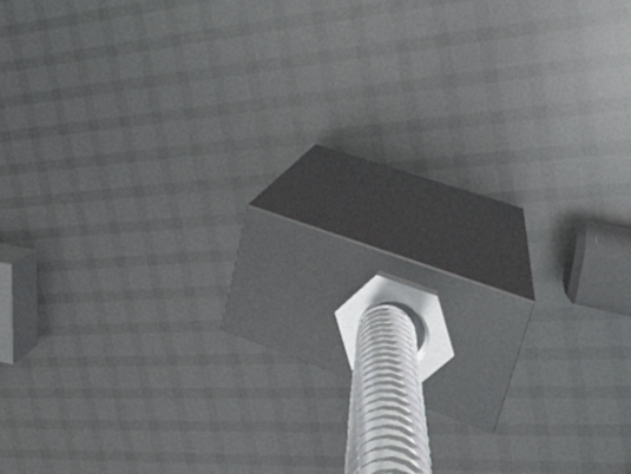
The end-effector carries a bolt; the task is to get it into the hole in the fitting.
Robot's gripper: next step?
Swing the bolt's rear end 9.0° left and 8.9° away from the camera, pivoting on its tip. Shift the bolt 2.1 mm right and 2.2 mm away from the camera. Then push it straight in.

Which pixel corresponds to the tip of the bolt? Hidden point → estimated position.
(385, 332)

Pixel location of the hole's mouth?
(393, 333)

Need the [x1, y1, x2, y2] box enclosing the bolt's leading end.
[359, 306, 412, 359]

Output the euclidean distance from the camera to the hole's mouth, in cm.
17.8 cm

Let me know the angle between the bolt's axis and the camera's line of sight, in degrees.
26.5

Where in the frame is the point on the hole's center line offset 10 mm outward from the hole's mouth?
(386, 356)

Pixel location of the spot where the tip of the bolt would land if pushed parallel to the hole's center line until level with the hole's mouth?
(388, 324)
